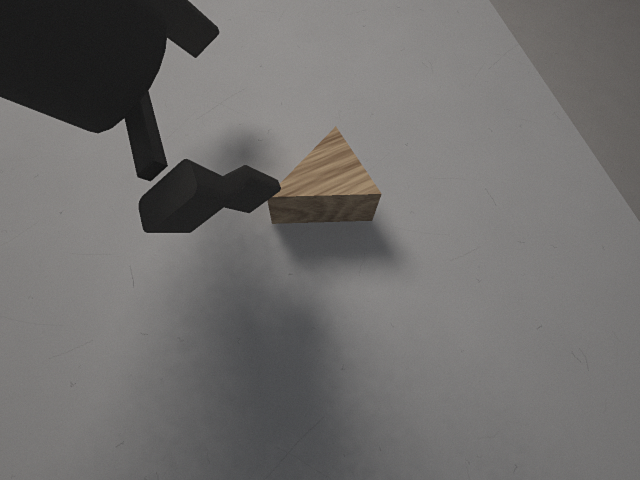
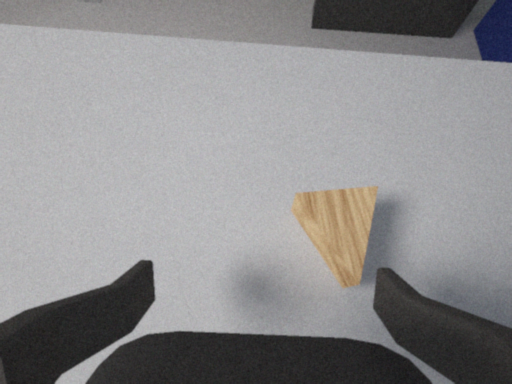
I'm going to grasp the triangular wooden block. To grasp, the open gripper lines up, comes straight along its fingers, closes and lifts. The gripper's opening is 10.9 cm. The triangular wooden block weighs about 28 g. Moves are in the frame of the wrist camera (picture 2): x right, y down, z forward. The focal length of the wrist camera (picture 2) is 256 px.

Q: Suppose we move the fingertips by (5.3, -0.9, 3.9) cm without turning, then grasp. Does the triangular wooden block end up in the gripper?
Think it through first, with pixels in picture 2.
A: Open fingertips: (258, 246) and (429, 252)
Their height above the table: 1.1 cm
Way in: clear.
The fingers overlap it by 3.0 cm from their tips.
Width at the pads: 2.8 cm
Once gripped, the pads press on it about 25° from head-on.
Weight: about 28 g
Center of mass: (336, 225)
The pads can hold that.
Answer: Yes.
